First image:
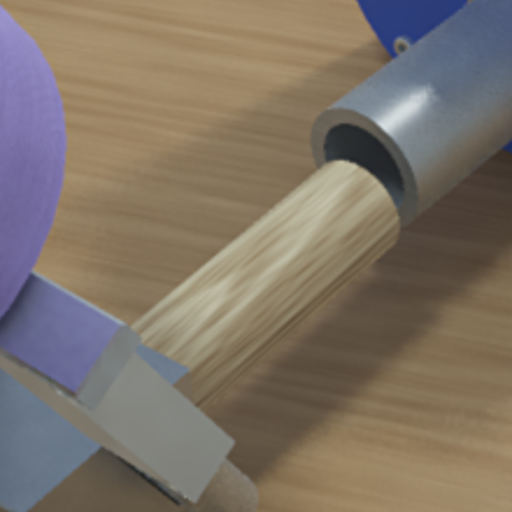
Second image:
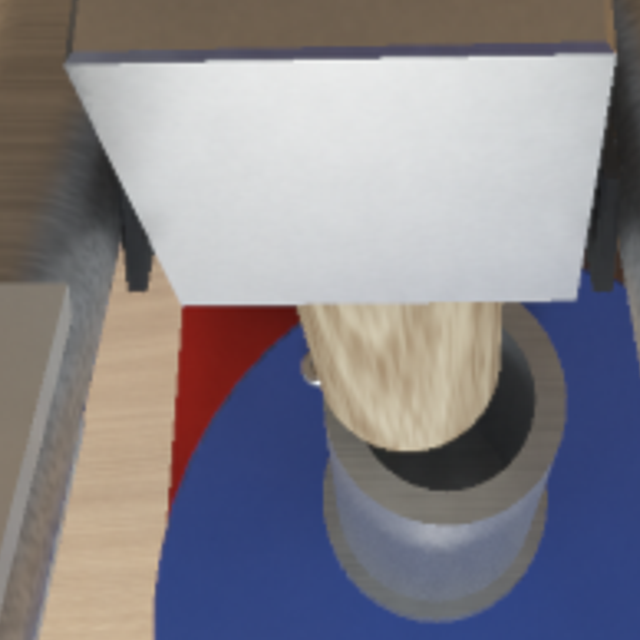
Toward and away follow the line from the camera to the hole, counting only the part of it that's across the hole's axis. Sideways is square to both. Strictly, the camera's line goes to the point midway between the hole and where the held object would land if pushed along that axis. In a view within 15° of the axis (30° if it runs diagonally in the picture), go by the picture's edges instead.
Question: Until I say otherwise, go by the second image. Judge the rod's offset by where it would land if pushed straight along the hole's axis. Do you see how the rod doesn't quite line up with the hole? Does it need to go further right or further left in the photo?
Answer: It needs to go further right.
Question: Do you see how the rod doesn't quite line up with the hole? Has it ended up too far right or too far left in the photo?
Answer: It's ended up too far left.
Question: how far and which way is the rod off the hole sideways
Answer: 4.2 mm left
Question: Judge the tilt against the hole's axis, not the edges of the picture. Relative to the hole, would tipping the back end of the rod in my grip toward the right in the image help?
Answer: Yes
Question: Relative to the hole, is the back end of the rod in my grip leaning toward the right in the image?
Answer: No
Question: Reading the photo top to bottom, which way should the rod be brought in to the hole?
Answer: Toward the bottom
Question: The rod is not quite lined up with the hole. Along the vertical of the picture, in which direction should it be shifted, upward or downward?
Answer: Downward
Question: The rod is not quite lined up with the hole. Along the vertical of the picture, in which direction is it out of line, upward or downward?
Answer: Upward
